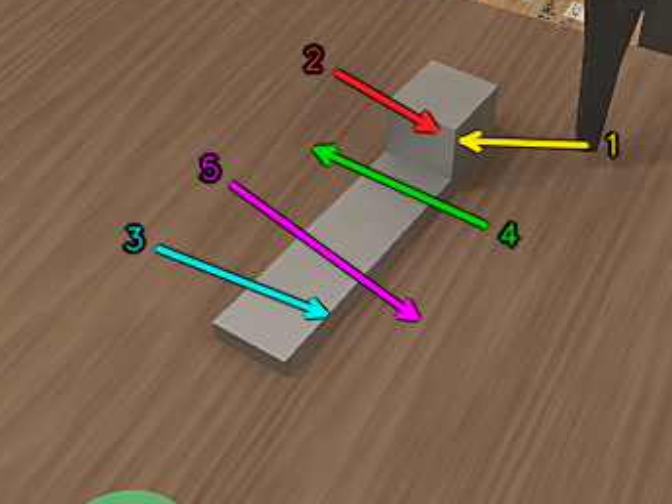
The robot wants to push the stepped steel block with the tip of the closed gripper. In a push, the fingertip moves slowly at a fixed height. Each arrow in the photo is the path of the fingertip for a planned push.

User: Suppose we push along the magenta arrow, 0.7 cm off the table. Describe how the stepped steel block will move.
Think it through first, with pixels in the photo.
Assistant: The push goes from [232, 184] to [415, 317].
In the photo, it goes mostly right.
The center of mass is at [398, 179]. Projected to the push's height, it's at [398, 189].
The push's line passes below the center of mass.
Pushing right, below the center of mass, turns it counterclockwise.
Answer: It slides, and turns counterclockwise by about 40° (seen from above).
